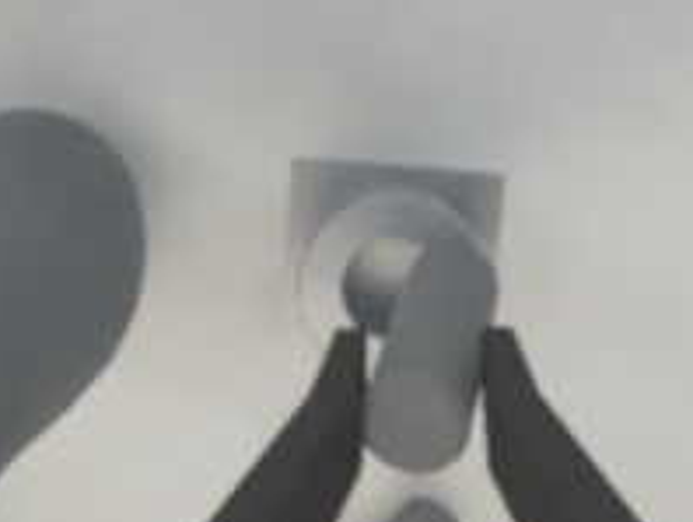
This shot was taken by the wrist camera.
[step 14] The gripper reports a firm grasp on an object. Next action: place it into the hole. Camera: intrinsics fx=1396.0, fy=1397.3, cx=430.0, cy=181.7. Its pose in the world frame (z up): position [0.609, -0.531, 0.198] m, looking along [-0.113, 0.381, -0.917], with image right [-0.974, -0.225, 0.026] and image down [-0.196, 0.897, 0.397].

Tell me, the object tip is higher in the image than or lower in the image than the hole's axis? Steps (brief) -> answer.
Tip at (453, 283), hole at (393, 289)
Gap along the axis ≈ 3.4 mm
Pushed straight in, it lands at (452, 279)
Its miss has a component of 9.7 px up in the image
Scale that way ≈ 6.93 px/mm
Offset = 9.7 / 6.93 = 1.4 mm
=> higher

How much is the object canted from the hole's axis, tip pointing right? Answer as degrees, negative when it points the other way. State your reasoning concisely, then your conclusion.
Tip at (453, 283)
30 mm back along its center line: (425, 385)
If it were straight, that would be at (472, 324)
The difference has a component of 45.8 px left
At about 8.33 px/mm, that's 45.8 / 8.33 = 5.5 mm
Its rear end leans asin(5.5 / 30) = 11° that way, so its tip points right
=> 11

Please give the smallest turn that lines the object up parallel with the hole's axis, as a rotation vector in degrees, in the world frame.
[17, -7, -3]

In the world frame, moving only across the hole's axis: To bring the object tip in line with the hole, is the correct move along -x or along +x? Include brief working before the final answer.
Move right ≈ -8.4 mm, along [-0.98, -0.21, -0.03]
Move down in the image ≈ 1.4 mm, along [-0.21, 0.93, 0.31]
x: -8.4 × -0.98 + 1.4 × -0.21 = 7.9 mm
=> +x

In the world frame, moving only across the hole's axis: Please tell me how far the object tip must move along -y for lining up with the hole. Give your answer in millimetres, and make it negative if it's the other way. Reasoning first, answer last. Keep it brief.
Move right ≈ -8.4 mm, along [-0.98, -0.21, -0.03]
Move down in the image ≈ 1.4 mm, along [-0.21, 0.93, 0.31]
y: -8.4 × -0.21 + 1.4 × 0.93 = 3.1 mm
=> -3.1

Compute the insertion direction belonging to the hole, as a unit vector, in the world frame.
[-0.04, 0.31, -0.95]

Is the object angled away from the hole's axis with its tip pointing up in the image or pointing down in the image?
up

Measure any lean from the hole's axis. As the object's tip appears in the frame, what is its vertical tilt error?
Tip tilted up

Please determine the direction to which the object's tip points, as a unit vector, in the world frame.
[-0.16, 0.02, -0.99]

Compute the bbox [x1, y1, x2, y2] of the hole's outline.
[343, 240, 442, 338]

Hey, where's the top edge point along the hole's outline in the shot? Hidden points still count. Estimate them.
(393, 240)

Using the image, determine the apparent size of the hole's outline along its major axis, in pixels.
100 px

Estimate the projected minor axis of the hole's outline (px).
98 px

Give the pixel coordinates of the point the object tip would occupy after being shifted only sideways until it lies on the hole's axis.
(394, 293)

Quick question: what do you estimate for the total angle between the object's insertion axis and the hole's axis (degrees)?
18°
